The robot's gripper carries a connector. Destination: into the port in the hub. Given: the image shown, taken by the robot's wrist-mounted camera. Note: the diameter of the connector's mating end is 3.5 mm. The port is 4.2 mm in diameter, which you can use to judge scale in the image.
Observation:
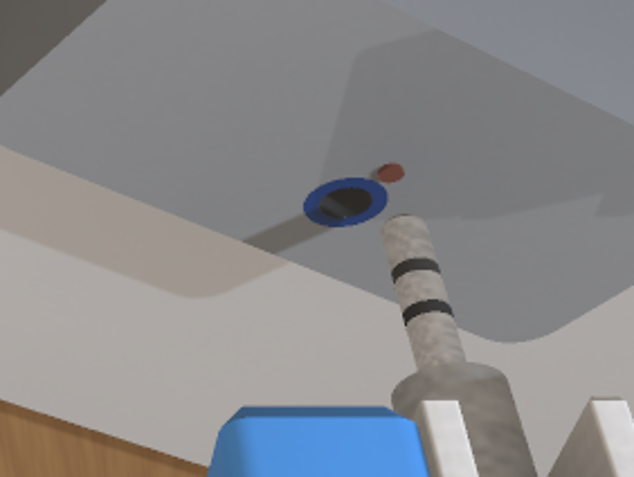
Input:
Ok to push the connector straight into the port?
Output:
No. Shift the connector 3.7 mm to the left and 0.6 mm further from the camera. Then guide it straight in.
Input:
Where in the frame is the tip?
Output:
(401, 223)
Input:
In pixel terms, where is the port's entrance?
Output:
(345, 202)
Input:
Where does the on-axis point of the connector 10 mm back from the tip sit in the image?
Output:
(434, 341)
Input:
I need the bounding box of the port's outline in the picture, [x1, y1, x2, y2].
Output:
[318, 186, 372, 217]
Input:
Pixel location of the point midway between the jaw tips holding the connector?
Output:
(481, 475)
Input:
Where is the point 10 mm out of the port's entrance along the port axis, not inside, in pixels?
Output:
(375, 316)
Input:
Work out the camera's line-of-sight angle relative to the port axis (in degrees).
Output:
57
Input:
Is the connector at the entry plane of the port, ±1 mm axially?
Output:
no
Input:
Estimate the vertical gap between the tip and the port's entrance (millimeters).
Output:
3.2
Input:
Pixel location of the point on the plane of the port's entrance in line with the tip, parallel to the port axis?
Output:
(391, 188)
